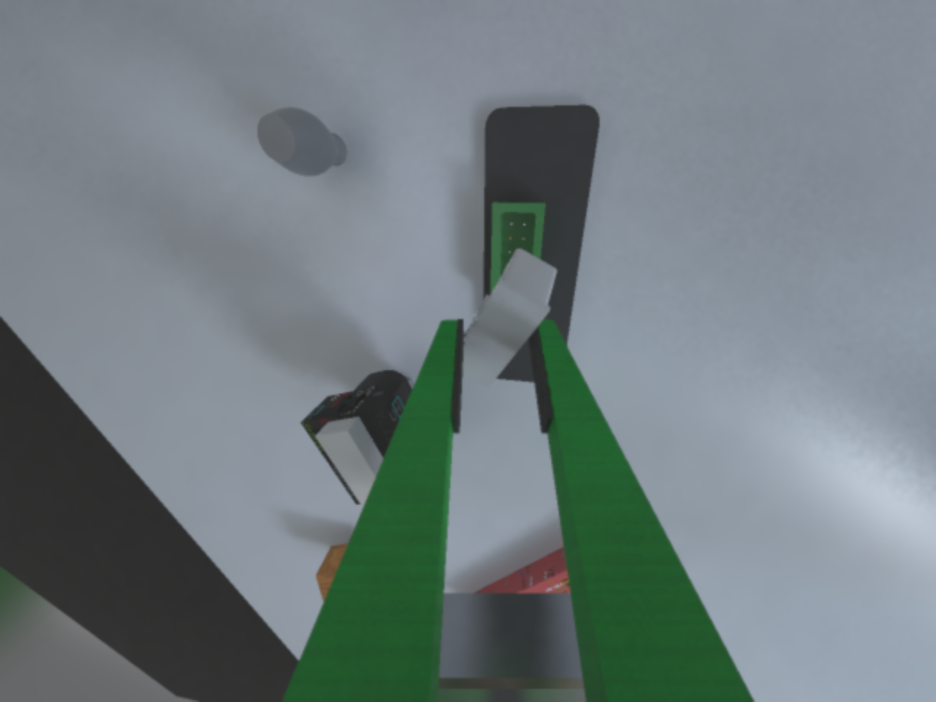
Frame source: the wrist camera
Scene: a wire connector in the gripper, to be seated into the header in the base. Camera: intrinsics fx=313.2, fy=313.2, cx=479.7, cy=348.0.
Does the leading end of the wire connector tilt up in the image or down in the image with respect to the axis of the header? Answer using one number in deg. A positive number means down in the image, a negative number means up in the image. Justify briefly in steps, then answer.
Leading end at [510, 301]
20 mm back along its center line: [495, 337]
If it were straight, that would be at [504, 322]
The difference has a component of 17.0 px down in the image
At about 3.03 px/mm, that's 17.0 / 3.03 = 5.6 mm
Its rear end leans asin(5.6 / 20) = 16° that way, so its leading end points up in the image
So: -16
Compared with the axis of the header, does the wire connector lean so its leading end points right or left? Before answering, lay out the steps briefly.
Leading end at [510, 301]
20 mm back along its center line: [495, 337]
If it were straight, that would be at [504, 322]
The difference has a component of 9.7 px left
At about 3.29 px/mm, that's 9.7 / 3.29 = 2.9 mm
Its rear end leans asin(2.9 / 20) = 8° that way, so its leading end points right
So: right
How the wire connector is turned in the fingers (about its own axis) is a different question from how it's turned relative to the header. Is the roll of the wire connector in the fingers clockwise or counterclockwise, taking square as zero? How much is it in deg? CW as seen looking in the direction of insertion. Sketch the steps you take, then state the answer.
Across its leading end, its midline runs from [492, 291] to [528, 311]
Square in the fingers, that would run from [490, 297] to [530, 305]
So it's rolled about 23° clockwise
So: clockwise, 23°
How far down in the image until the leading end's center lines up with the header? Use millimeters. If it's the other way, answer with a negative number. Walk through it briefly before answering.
Leading end at [510, 301], header at [515, 259]
Gap along the axis ≈ 41.1 mm
Pushed straight in, it lands at [517, 274]
Its miss has a component of 14.4 px down in the image
Scale that way ≈ 2.18 px/mm
Offset = 14.4 / 2.18 = 6.6 mm
So: -6.6
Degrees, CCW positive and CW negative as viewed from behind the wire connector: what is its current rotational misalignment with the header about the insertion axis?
-27°
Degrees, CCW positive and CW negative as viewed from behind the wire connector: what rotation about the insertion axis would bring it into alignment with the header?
27°
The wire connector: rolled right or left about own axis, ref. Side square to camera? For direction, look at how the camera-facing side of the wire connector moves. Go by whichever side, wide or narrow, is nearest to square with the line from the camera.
right
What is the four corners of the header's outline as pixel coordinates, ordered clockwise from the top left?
[500, 212], [536, 212], [528, 301], [497, 300]
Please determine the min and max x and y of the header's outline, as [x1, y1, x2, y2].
[497, 212, 536, 301]
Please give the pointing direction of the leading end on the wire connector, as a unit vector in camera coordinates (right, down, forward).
[0.30, -0.66, 0.69]
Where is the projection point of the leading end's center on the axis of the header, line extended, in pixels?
[507, 282]
